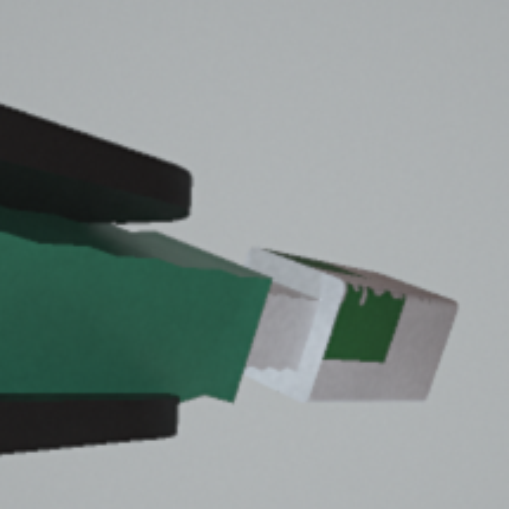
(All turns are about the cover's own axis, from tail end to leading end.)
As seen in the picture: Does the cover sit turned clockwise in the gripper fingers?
Yes
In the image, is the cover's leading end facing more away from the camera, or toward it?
Away
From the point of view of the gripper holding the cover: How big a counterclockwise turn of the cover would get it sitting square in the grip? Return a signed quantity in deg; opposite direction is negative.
17
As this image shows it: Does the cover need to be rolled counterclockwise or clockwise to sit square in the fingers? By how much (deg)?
Counterclockwise, 17°
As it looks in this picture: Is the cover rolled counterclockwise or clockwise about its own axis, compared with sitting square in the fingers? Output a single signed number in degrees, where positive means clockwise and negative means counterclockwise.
17
